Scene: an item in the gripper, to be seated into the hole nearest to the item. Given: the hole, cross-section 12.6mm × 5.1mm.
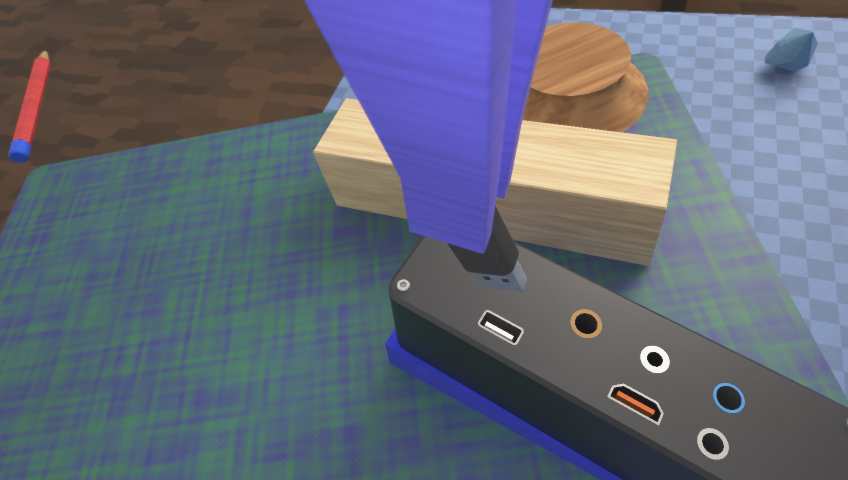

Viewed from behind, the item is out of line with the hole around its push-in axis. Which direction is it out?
Counterclockwise
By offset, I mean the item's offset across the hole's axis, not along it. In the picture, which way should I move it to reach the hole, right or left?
right
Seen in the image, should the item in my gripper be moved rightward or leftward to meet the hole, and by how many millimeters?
Rightward, 1.8 mm
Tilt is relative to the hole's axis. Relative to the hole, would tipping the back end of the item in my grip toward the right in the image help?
Yes
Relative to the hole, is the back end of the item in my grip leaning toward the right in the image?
No
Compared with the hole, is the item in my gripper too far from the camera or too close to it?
It's too far from the camera.
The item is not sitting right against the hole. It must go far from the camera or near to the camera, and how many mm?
Near to the camera, by 0.8 mm.
